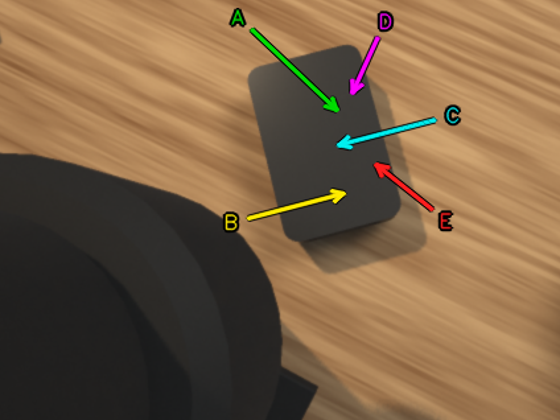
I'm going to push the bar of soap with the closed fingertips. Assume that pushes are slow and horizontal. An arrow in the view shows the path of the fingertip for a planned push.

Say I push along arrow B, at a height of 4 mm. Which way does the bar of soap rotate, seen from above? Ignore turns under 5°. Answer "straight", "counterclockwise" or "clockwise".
counterclockwise

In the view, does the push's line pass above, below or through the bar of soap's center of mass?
Below it

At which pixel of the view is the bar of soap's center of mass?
(325, 146)

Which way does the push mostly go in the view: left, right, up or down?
right
